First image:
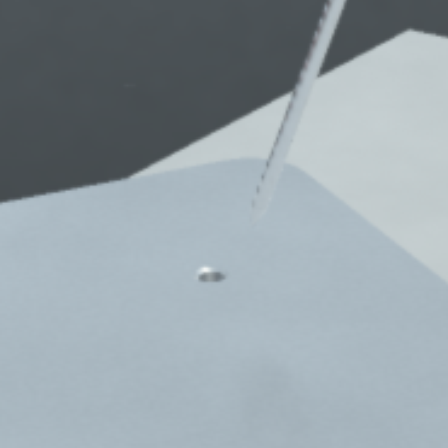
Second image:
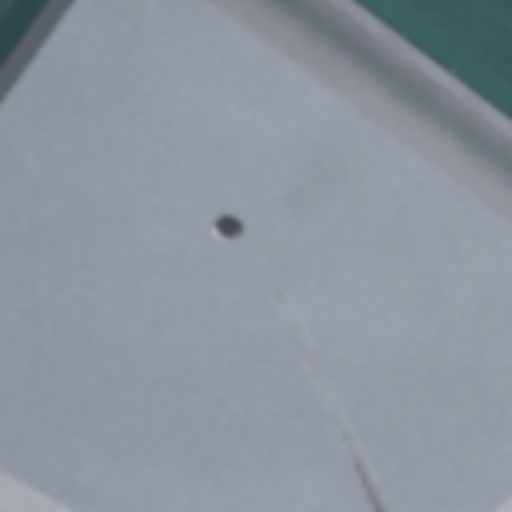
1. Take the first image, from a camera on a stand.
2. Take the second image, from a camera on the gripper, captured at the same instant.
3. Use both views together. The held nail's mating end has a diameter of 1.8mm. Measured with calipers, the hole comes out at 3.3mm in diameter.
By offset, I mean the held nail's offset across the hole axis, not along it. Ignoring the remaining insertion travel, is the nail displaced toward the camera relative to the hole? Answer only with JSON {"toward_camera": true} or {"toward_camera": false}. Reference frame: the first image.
{"toward_camera": true}
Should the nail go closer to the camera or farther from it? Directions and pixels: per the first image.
Farther
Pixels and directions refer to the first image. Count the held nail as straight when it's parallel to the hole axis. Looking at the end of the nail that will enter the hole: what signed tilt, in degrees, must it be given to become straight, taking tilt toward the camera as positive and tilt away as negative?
9.1°
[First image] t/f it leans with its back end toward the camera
true
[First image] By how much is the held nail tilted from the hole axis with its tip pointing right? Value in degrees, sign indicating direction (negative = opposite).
-17.7
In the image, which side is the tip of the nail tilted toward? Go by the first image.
Left
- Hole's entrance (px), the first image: [211, 274]
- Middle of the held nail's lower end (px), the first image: [251, 226]
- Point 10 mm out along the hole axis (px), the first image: [209, 198]
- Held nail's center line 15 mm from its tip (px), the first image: [291, 120]
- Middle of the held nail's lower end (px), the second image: [277, 288]
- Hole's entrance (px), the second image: [228, 228]
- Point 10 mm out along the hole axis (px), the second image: [219, 272]
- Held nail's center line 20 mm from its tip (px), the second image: [321, 380]
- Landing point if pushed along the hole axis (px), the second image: [283, 249]
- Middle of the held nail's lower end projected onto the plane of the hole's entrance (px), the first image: [252, 295]
